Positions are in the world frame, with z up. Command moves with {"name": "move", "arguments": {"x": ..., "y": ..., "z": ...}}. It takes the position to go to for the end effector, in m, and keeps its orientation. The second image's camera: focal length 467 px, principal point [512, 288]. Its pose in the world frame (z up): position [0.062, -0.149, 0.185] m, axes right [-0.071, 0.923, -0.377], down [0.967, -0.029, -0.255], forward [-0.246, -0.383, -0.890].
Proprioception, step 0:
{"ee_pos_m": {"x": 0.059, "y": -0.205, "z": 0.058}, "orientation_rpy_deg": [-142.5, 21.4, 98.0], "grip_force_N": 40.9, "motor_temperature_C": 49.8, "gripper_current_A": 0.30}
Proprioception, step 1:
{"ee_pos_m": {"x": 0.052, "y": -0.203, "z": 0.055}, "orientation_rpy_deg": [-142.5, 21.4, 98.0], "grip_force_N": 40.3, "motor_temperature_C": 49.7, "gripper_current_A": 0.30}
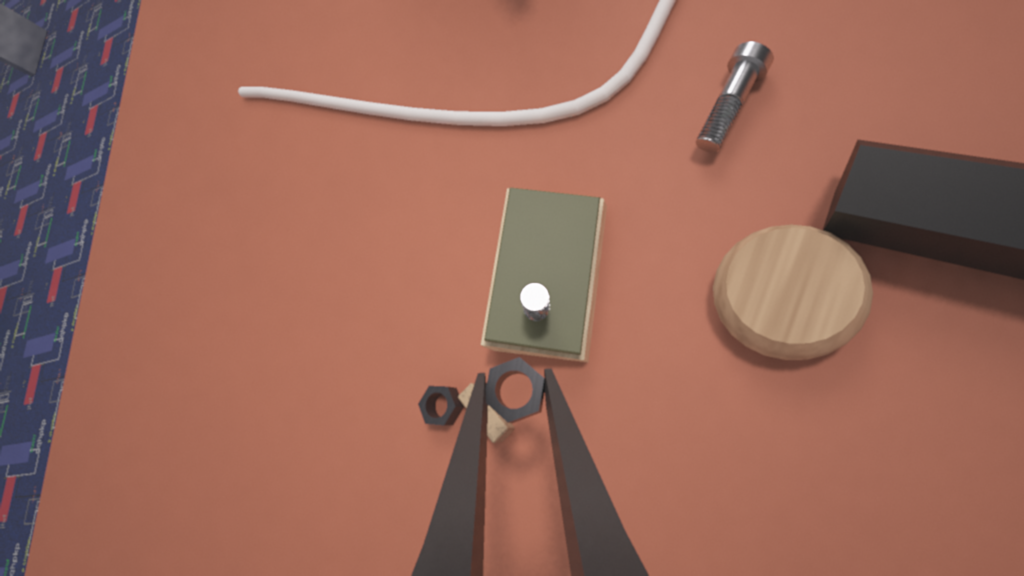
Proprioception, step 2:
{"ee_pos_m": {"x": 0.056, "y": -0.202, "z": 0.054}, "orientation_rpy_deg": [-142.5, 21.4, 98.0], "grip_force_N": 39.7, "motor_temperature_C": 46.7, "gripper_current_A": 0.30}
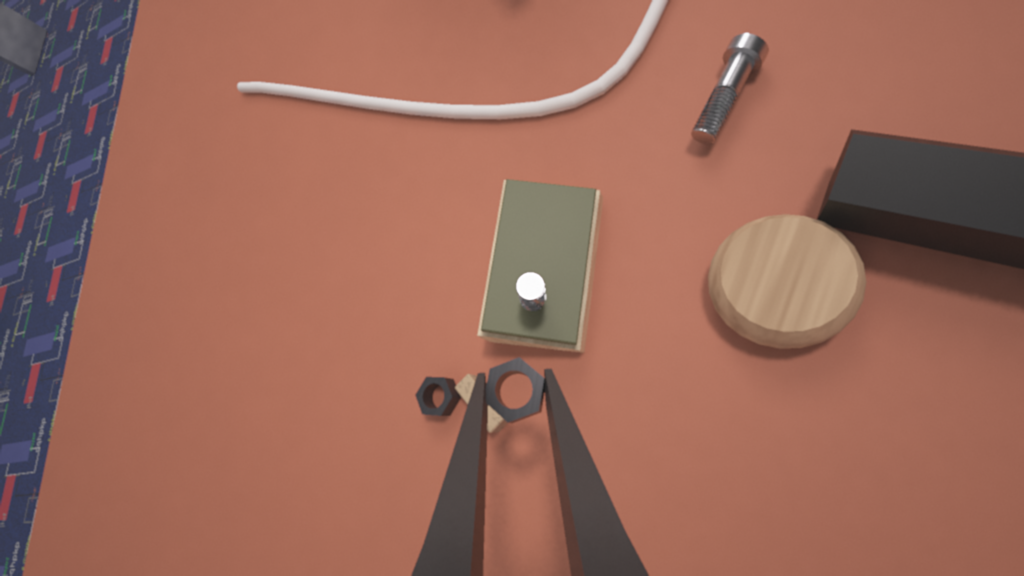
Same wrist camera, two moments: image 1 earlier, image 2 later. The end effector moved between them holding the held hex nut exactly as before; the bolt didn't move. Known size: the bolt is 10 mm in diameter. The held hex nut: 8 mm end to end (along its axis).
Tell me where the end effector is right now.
{"x": 0.056, "y": -0.202, "z": 0.054}

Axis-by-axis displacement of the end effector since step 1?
{"x": 0.004, "y": 0.001, "z": -0.001}
